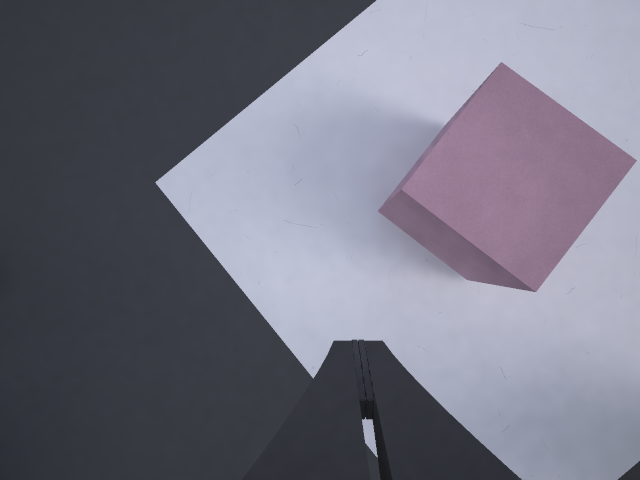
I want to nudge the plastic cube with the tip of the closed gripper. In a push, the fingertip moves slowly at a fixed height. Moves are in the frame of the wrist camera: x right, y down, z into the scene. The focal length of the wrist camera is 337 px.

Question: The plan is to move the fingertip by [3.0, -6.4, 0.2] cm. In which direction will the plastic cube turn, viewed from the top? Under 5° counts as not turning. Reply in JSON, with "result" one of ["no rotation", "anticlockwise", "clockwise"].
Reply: {"result": "clockwise"}

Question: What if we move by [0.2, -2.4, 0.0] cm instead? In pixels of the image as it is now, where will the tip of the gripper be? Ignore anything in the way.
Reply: [362, 280]

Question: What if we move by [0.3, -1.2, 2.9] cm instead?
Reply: [357, 299]

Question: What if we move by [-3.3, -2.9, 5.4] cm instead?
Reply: [282, 258]

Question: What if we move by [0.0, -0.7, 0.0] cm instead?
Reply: [357, 328]

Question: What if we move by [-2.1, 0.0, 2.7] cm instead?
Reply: [302, 328]
